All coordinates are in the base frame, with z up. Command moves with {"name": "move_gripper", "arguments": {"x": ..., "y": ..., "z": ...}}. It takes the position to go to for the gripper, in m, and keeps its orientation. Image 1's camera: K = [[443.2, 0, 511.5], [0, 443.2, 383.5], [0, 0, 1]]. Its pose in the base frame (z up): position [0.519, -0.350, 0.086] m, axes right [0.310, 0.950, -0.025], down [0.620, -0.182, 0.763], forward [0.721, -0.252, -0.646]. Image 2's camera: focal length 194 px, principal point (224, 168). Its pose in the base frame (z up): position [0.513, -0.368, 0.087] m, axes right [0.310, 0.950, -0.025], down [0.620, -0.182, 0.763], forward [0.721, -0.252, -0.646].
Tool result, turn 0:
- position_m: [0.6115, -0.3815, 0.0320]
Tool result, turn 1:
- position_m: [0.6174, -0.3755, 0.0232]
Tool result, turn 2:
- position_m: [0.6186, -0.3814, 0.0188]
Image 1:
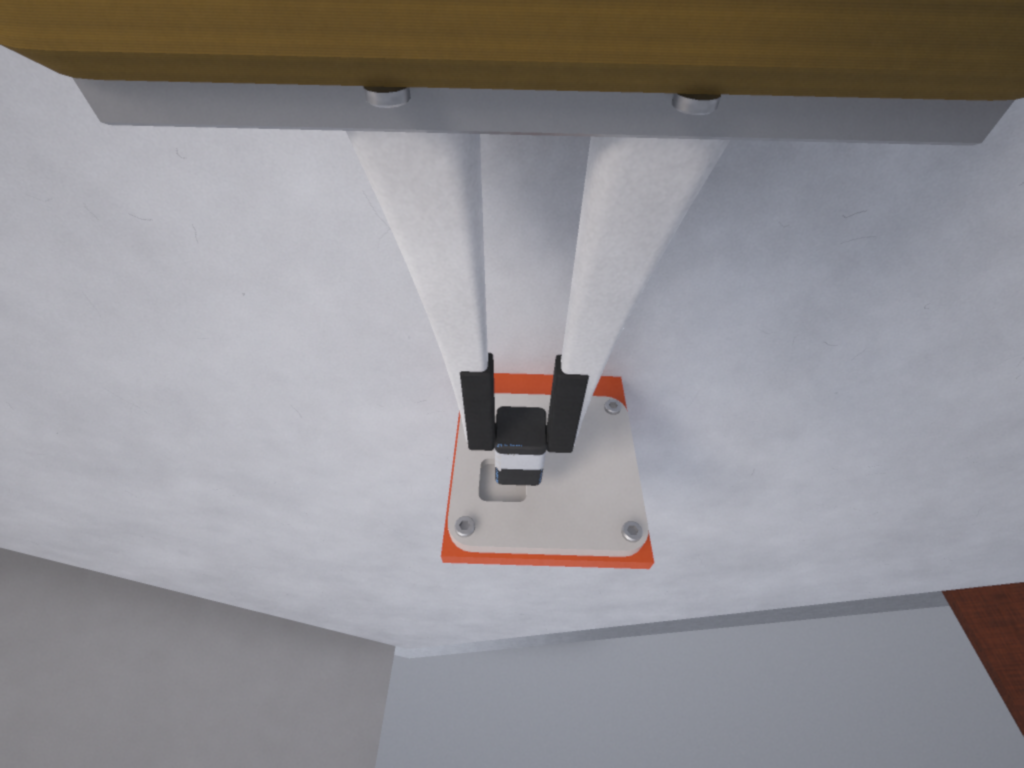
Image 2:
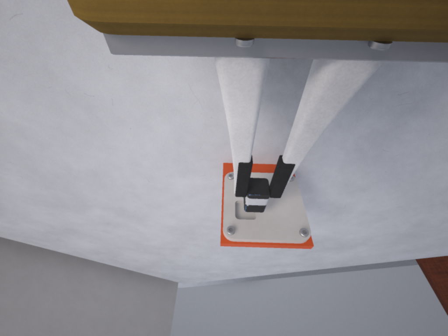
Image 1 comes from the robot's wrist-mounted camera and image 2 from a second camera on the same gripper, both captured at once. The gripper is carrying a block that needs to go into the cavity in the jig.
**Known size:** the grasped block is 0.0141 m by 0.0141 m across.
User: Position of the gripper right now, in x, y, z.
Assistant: [0.6186, -0.3814, 0.0188]

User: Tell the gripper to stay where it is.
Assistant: {"name": "move_gripper", "arguments": {"x": 0.6186, "y": -0.3814, "z": 0.0188}}

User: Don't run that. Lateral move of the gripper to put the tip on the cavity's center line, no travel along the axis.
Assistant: {"name": "move_gripper", "arguments": {"x": 0.6170, "y": -0.3859, "z": 0.0188}}

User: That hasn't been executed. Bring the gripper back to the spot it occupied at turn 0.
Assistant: {"name": "move_gripper", "arguments": {"x": 0.6115, "y": -0.3815, "z": 0.0320}}
